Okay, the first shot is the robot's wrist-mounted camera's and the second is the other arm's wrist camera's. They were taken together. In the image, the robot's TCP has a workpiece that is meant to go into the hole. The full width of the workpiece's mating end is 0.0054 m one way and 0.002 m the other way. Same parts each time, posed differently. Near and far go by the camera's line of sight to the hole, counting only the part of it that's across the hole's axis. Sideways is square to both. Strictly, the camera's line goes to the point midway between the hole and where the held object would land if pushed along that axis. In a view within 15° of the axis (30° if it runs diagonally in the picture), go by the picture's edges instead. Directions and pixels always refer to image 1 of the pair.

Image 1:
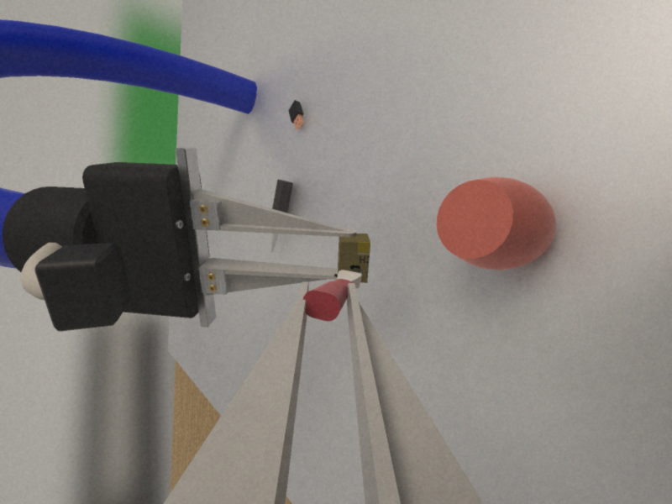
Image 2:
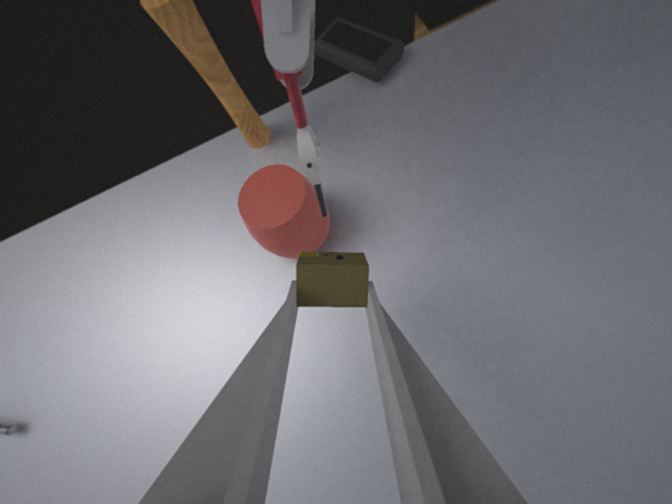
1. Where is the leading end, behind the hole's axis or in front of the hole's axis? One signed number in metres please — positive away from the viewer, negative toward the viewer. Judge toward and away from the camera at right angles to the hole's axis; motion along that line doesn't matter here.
-0.0056
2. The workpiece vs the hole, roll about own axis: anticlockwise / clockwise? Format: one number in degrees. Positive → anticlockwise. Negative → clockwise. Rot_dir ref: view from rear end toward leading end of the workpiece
-5
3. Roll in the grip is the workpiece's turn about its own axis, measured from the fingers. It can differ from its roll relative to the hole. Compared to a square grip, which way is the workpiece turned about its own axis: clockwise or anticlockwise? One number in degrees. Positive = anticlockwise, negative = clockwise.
-7
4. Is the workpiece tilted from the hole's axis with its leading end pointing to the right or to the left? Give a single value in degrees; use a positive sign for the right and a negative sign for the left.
13

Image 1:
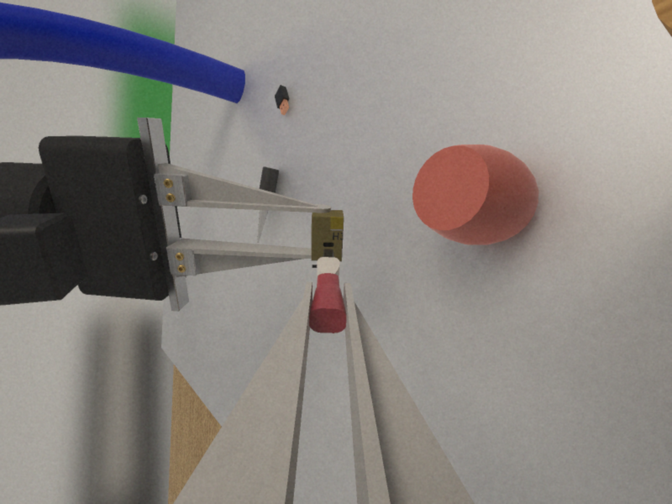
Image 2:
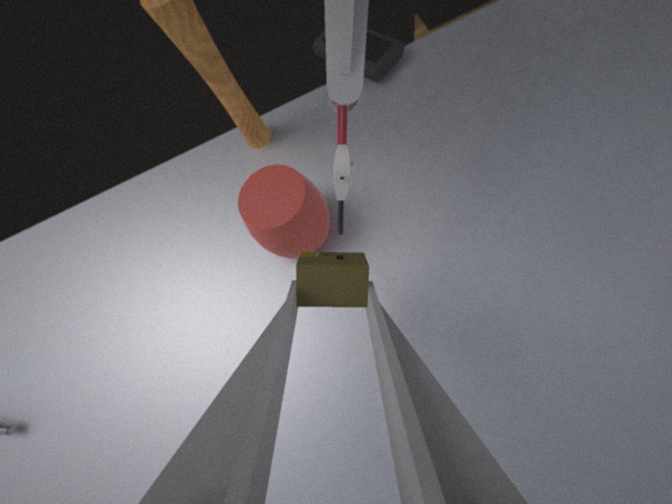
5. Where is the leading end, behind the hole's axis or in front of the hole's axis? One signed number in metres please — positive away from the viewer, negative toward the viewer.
0.0000
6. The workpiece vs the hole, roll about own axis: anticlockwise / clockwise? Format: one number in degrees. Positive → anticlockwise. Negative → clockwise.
0
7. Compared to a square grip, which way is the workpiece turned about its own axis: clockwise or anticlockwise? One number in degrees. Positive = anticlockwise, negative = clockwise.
0
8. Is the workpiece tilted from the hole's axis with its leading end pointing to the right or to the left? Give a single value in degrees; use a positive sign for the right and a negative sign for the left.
0

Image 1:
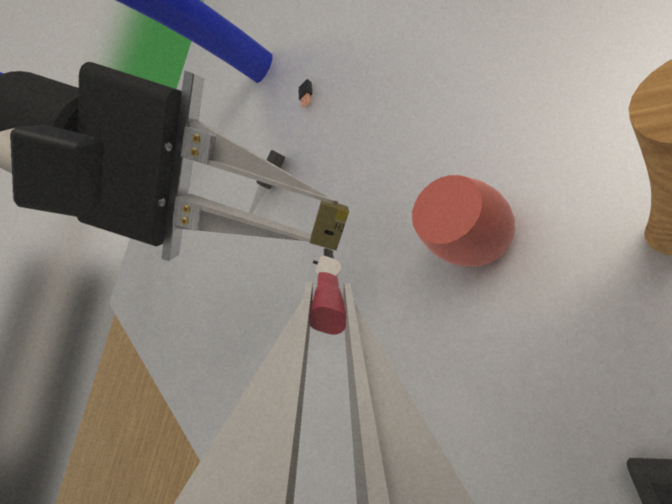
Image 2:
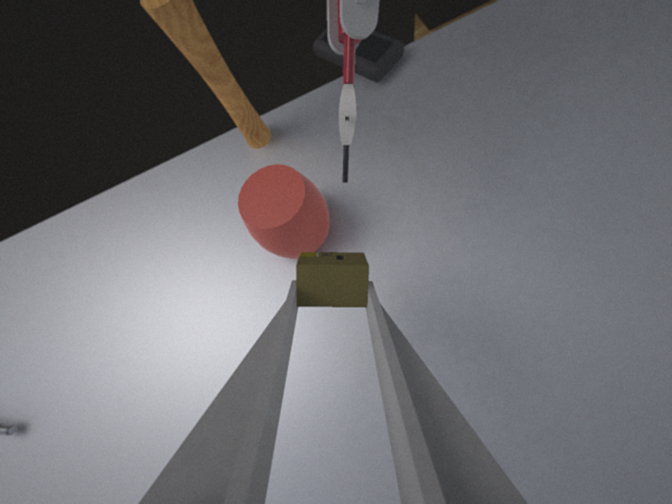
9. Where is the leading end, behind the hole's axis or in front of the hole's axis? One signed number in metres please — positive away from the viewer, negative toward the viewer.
0.0013
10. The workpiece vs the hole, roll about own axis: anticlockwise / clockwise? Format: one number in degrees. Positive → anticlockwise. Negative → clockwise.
-3
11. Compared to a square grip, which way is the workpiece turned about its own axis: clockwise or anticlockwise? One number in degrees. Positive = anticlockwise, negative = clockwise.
-18
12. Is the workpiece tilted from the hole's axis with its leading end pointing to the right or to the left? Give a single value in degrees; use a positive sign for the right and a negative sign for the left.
0

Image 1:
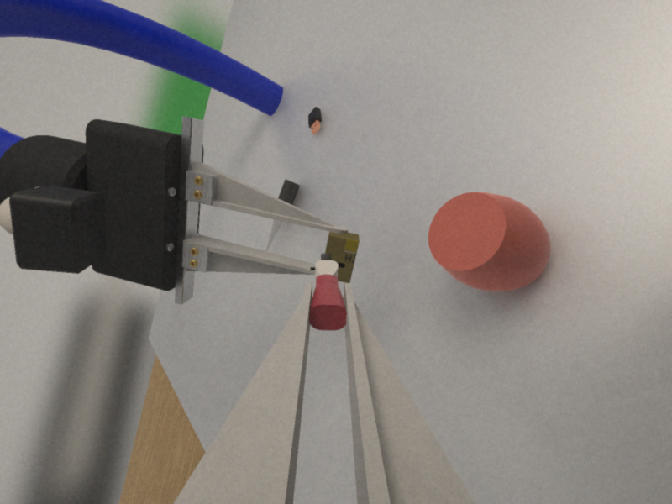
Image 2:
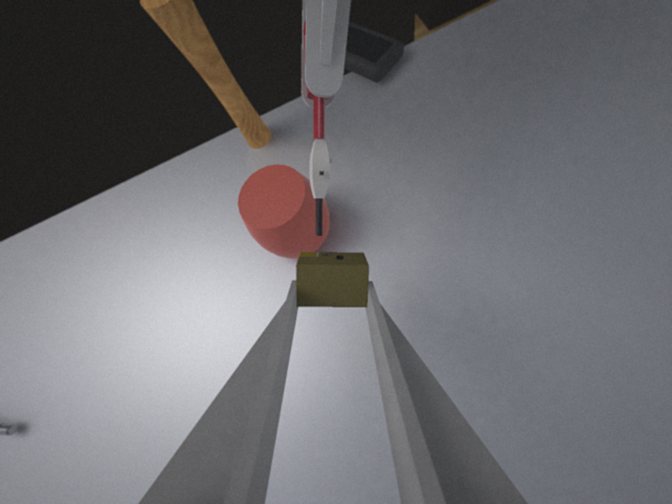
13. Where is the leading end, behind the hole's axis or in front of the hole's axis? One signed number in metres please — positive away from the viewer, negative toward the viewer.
-0.0079
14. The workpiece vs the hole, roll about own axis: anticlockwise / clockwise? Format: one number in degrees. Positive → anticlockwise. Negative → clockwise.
9
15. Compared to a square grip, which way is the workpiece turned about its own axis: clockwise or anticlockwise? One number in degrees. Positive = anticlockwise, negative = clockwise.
0
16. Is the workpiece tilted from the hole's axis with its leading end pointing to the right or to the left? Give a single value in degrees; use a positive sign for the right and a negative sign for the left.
-5

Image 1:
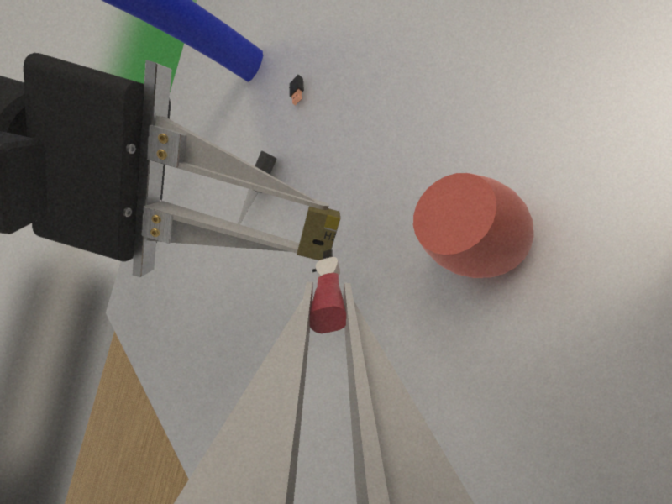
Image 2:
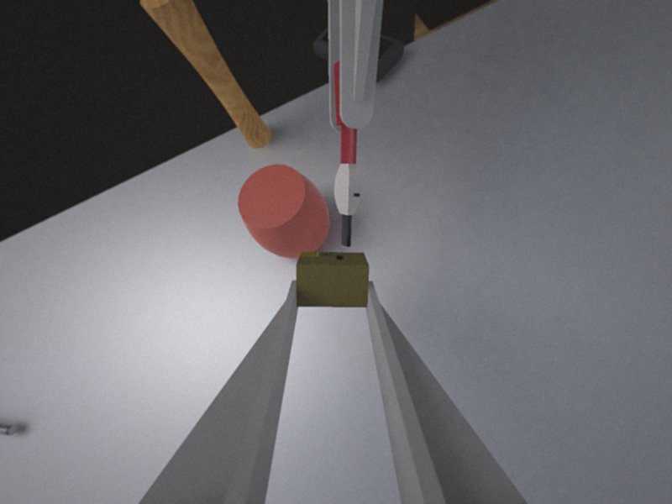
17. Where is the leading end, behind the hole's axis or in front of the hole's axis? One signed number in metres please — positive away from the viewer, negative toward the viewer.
0.0038
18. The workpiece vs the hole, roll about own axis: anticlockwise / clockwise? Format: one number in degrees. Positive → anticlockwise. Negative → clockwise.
30
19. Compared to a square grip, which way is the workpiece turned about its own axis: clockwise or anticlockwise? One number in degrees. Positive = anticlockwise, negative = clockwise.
16
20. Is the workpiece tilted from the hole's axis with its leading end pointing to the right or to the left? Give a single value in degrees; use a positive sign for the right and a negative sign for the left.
0

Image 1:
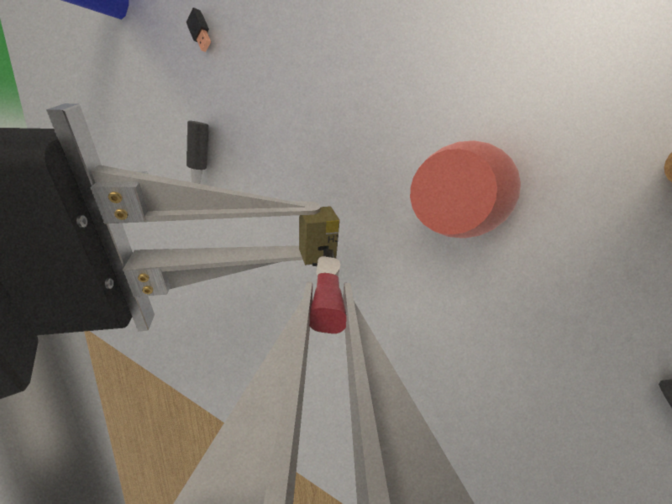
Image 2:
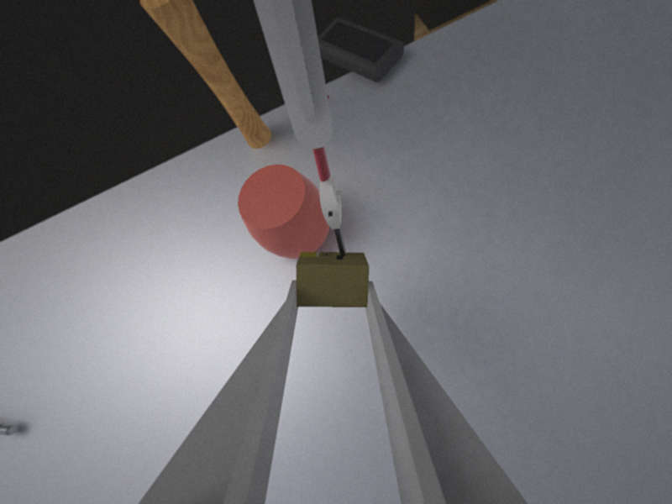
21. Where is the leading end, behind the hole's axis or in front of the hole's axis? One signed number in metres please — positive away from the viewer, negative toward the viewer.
0.0023
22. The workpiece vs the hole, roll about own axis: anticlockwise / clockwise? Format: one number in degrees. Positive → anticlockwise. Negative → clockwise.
-7
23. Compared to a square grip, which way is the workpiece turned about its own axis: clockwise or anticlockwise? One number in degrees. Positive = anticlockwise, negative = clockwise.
-7
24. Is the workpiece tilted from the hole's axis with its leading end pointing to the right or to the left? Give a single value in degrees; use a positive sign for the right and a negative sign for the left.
10
